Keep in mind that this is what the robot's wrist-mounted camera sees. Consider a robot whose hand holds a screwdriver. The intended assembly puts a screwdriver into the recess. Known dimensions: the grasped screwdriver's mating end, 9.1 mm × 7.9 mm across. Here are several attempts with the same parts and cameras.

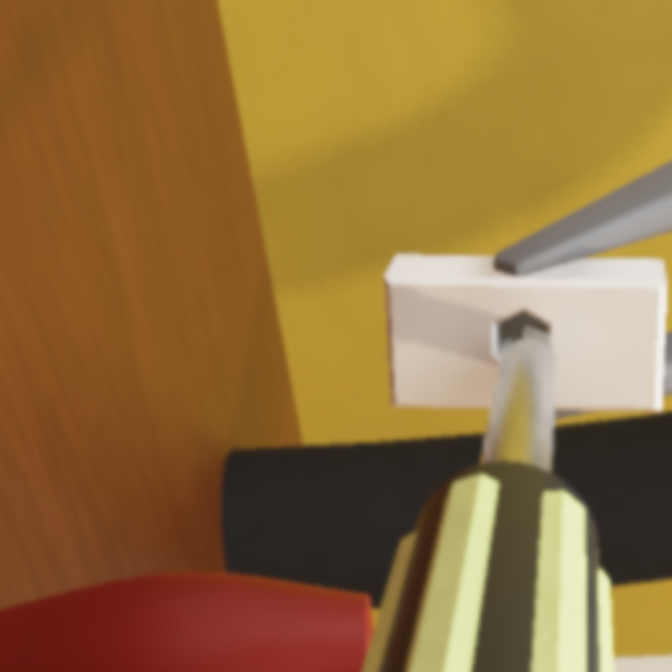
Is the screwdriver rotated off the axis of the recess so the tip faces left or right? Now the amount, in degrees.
0°

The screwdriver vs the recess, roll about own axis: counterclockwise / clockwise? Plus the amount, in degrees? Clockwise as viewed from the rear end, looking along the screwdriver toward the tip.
Counterclockwise, 11°

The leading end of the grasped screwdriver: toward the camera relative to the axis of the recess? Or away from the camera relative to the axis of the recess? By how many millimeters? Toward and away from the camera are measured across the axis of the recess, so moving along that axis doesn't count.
Away, 1 mm

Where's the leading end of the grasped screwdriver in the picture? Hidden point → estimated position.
(529, 351)

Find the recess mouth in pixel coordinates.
(522, 340)

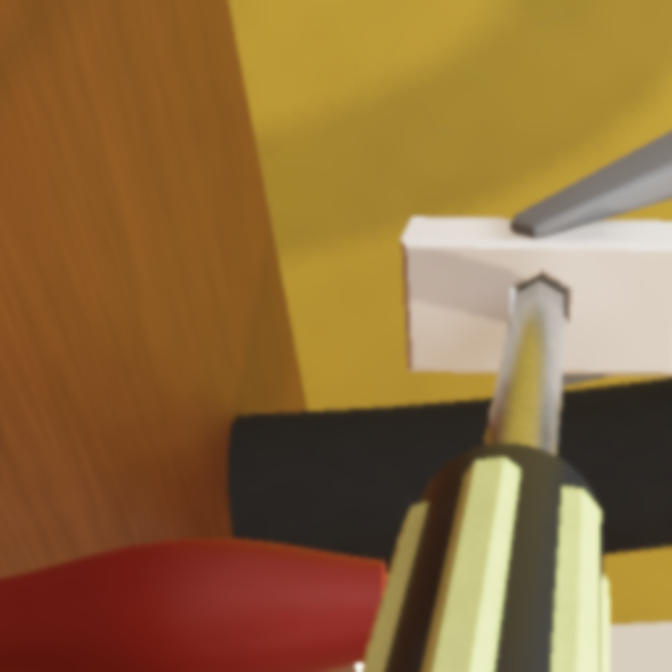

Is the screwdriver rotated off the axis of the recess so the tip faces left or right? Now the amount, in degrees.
0°

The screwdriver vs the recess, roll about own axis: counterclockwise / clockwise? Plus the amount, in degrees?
0°

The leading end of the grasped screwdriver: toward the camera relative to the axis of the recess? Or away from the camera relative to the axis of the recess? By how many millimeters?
0 mm

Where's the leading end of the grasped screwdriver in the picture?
(539, 308)

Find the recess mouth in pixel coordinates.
(540, 304)

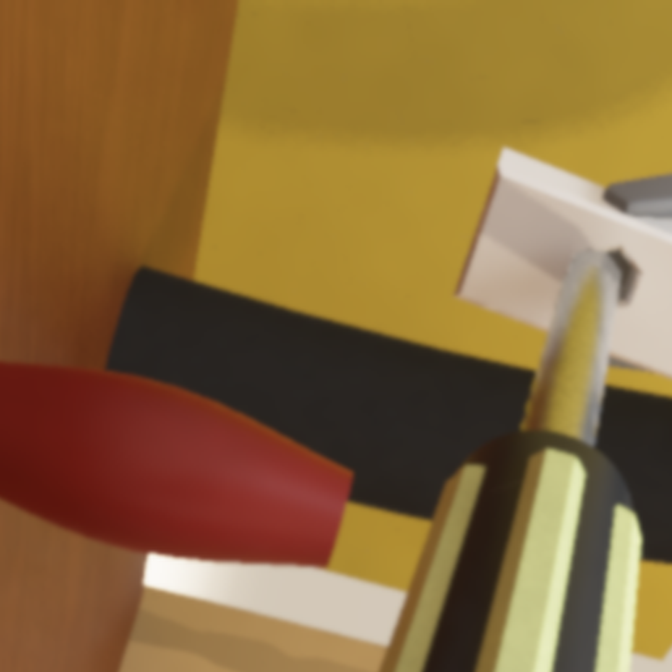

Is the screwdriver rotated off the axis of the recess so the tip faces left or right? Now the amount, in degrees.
Right, 4°

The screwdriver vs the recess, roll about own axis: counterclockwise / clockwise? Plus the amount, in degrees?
Clockwise, 2°

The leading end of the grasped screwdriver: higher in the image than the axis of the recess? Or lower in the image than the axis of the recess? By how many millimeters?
Higher, 1 mm

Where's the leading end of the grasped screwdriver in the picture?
(593, 274)

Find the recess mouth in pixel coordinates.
(607, 278)
